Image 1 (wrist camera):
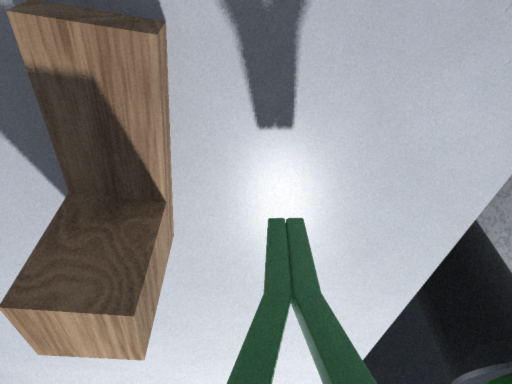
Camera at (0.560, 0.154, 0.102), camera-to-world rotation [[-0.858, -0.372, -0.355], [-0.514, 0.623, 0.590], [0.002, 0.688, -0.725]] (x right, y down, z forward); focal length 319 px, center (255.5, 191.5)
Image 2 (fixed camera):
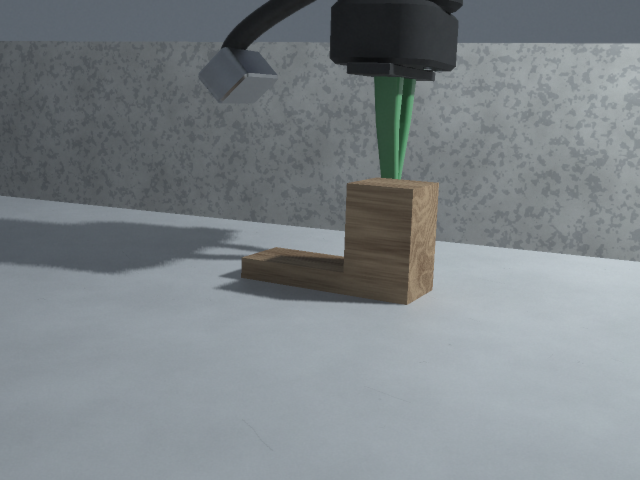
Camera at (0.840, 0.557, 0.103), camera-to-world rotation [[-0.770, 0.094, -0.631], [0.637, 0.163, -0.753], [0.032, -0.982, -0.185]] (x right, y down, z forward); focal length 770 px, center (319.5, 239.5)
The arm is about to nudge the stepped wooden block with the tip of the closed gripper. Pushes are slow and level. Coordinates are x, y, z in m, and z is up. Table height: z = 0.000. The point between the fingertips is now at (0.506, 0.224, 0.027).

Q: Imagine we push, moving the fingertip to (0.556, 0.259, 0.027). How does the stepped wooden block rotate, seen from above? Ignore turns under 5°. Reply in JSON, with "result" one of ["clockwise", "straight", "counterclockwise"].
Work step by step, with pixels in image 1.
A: The push goes from (285, 226) to (119, 235).
In image 1, it goes mostly left.
The center of mass is at (110, 228). Projected to the push's height, it's at (107, 236).
The push's line passes through the center of mass.
Pushing left, through the center of mass, slides it with almost no turn.
Answer: {"result": "straight"}

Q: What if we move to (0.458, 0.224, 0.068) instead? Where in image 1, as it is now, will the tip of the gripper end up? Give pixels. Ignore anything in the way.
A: (418, 374)

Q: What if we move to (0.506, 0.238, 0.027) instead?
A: (264, 246)
